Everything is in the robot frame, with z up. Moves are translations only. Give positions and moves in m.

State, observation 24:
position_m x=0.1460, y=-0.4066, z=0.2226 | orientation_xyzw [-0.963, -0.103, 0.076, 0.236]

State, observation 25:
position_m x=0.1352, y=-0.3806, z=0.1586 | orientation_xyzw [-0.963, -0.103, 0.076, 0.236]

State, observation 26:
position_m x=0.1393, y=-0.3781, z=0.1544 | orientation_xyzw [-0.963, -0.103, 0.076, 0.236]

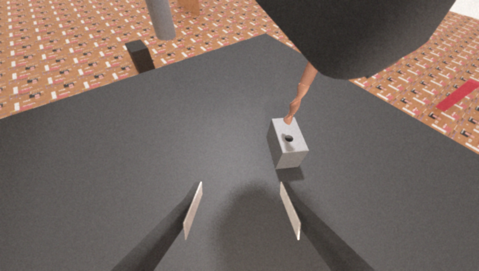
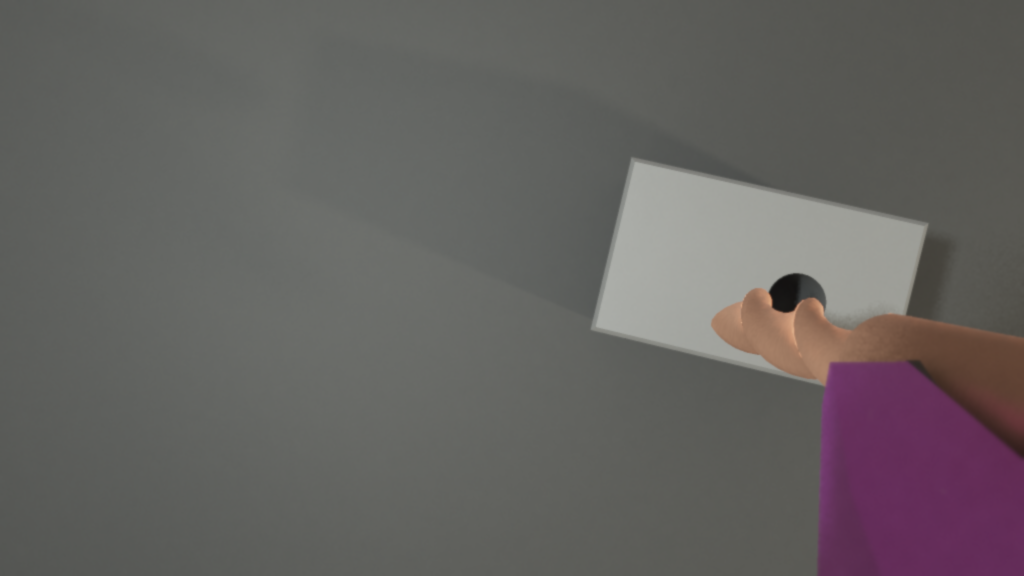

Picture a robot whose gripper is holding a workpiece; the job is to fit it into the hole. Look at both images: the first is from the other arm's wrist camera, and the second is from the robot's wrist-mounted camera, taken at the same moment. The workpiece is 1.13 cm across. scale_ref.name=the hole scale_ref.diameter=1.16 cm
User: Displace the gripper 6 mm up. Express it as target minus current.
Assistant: x=0.0000, y=0.0000, z=0.0060
